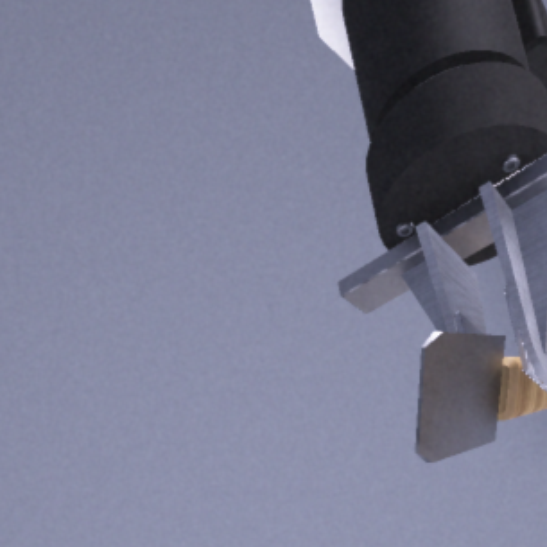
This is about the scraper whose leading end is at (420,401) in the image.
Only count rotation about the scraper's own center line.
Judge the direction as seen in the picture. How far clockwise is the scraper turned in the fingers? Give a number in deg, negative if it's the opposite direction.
26
